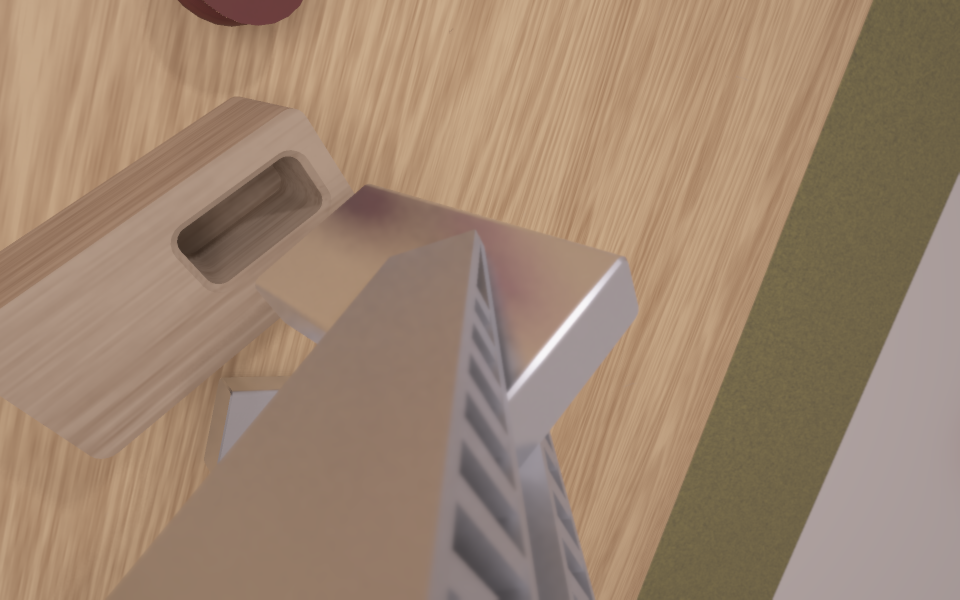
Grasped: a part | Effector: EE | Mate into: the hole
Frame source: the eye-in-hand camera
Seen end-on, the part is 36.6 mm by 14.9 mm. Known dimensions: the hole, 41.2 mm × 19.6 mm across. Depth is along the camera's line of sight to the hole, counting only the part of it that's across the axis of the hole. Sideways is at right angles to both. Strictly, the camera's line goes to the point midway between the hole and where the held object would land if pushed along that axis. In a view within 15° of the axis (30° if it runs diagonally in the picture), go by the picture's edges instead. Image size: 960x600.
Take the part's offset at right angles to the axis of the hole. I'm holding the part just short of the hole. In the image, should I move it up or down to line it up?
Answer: down
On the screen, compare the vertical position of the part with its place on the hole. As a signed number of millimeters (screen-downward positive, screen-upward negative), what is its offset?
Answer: -3.0 mm
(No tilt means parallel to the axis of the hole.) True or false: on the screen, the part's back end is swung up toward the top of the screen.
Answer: True
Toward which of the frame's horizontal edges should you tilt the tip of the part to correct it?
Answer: Toward the top edge
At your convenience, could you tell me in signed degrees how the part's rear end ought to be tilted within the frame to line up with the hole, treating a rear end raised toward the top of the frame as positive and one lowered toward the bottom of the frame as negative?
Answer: -4°
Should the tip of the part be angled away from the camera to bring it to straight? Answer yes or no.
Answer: yes
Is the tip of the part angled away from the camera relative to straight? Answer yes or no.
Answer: no
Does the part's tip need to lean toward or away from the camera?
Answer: It needs to lean away from the camera.
